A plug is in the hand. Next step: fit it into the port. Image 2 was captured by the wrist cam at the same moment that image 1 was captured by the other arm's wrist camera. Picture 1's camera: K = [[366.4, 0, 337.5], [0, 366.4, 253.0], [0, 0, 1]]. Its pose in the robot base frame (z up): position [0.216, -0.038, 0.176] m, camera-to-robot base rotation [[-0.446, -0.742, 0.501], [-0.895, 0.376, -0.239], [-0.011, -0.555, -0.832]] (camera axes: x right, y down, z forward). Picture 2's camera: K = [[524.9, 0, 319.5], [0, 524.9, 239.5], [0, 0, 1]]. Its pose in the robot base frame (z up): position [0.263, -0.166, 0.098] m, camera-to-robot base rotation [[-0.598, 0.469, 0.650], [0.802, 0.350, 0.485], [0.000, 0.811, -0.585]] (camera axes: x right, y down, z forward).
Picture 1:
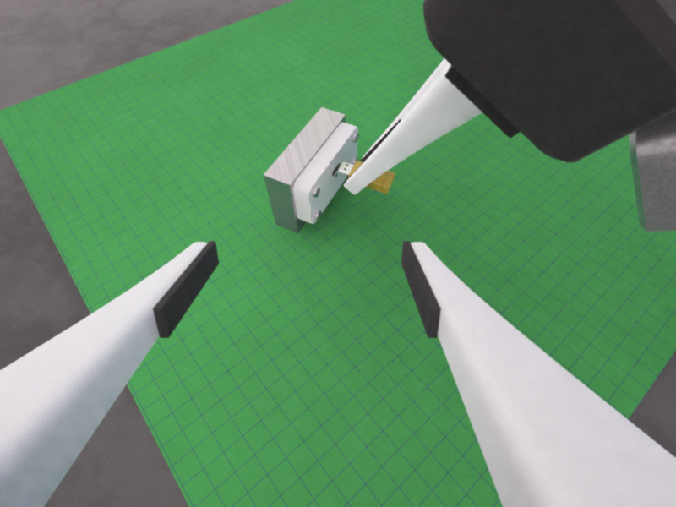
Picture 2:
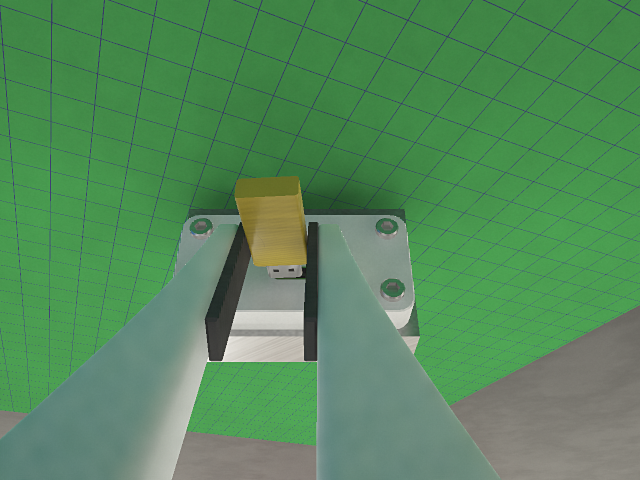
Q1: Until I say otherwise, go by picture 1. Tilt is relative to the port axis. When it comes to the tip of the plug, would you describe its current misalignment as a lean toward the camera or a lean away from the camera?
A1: Toward
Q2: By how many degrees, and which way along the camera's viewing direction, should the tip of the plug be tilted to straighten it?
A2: 5° away from the camera
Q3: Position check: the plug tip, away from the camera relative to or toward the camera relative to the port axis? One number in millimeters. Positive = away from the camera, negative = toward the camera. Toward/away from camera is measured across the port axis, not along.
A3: 0
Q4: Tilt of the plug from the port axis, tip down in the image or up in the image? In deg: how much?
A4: 1 degree down
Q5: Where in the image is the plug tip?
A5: [340, 166]
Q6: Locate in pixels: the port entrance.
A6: [336, 169]
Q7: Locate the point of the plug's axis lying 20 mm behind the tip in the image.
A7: [373, 177]
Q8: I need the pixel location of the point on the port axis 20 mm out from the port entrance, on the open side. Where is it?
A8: [368, 180]
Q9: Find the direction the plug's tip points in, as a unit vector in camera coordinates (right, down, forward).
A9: [-0.92, -0.34, 0.18]
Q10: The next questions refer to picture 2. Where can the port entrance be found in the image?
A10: [291, 272]
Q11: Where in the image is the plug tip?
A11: [285, 274]
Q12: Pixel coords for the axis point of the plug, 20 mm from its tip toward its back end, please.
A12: [274, 220]
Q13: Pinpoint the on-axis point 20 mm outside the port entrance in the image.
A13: [287, 224]
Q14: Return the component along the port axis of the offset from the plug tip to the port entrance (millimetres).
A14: 2
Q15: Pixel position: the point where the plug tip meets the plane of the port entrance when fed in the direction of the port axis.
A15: [286, 278]
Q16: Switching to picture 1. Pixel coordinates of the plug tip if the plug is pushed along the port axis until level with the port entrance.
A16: [337, 165]
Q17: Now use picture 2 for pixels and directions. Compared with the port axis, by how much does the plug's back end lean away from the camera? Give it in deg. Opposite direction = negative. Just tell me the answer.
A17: 3
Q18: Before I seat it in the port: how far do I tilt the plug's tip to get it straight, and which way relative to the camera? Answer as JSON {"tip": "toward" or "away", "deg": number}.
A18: {"tip": "away", "deg": 3}
